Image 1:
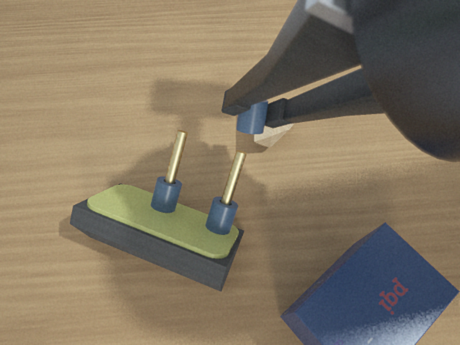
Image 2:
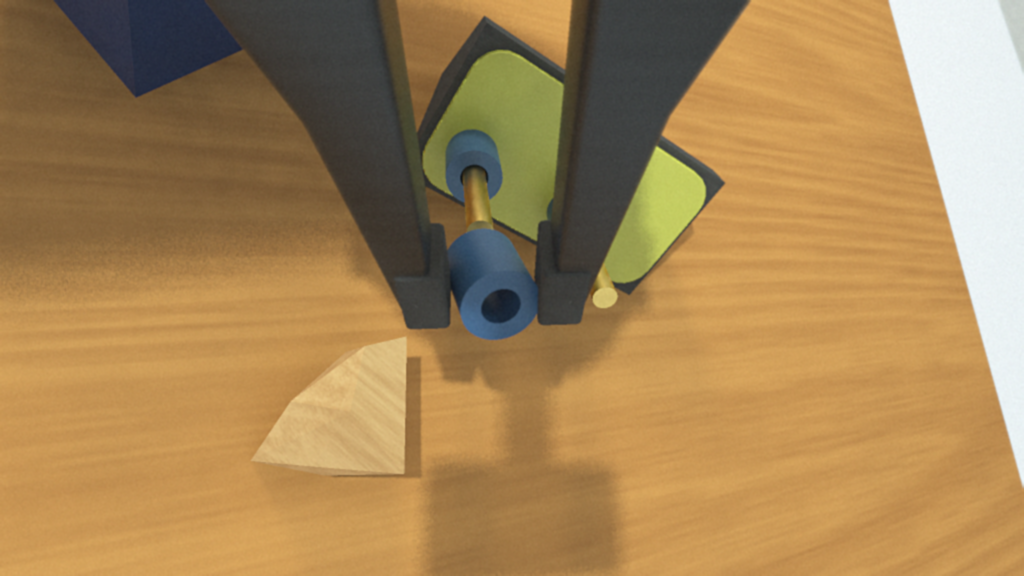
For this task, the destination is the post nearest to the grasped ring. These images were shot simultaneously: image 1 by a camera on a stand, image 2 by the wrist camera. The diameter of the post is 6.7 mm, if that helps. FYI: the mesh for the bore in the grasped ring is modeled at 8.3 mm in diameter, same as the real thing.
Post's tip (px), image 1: (241, 152)
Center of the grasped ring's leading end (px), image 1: (249, 130)
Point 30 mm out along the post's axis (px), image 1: (256, 104)
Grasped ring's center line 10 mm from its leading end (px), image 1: (252, 114)
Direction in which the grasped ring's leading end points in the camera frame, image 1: [-0.12, 0.93, 0.33]
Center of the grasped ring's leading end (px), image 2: (479, 261)
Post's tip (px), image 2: (480, 232)
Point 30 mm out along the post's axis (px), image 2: (487, 301)
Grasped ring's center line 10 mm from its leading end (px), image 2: (490, 283)
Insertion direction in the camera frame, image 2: [-0.09, -0.54, 0.83]
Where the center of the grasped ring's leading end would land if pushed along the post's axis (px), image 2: (476, 232)
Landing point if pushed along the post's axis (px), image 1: (242, 152)

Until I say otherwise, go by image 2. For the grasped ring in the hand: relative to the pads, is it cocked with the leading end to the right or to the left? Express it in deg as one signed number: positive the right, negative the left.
-13

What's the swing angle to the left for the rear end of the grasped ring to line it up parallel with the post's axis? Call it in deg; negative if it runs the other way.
+10

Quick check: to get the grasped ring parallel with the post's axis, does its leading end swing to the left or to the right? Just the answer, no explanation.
Right
